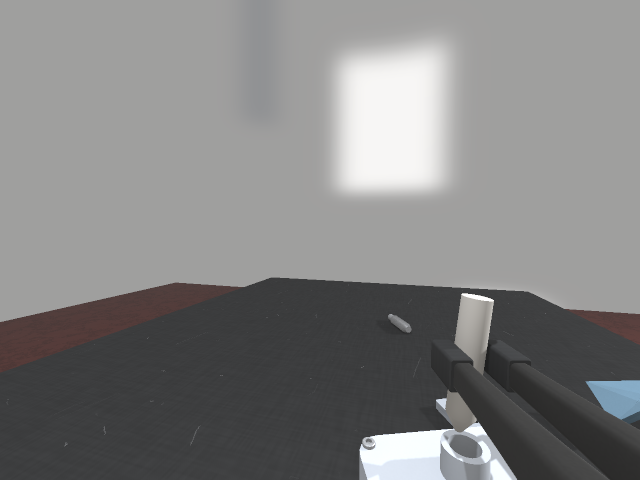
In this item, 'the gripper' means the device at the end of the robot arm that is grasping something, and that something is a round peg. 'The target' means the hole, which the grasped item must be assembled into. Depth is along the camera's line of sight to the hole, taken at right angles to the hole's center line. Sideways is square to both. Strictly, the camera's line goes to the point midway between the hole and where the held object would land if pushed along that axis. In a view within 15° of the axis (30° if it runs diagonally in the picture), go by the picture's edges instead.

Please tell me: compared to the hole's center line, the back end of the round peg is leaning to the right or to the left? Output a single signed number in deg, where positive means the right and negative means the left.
5.9

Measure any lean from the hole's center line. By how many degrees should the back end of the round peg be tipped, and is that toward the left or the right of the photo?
5.9°, toward the left.

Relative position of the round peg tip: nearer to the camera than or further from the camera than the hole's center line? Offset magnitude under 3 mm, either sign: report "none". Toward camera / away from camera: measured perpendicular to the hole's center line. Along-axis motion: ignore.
further

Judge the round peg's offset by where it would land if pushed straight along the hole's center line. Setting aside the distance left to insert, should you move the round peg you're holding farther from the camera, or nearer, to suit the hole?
Nearer

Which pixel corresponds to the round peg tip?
(458, 430)

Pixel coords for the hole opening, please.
(464, 445)

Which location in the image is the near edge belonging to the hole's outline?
(464, 456)

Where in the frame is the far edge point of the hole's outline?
(464, 435)

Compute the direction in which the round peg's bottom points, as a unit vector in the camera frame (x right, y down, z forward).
[-0.12, 0.99, 0.04]

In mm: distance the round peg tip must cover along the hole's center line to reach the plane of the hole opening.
2.9 mm

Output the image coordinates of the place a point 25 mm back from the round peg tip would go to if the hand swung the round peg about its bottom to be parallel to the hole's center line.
(459, 372)

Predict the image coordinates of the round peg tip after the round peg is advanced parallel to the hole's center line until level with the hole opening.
(457, 436)
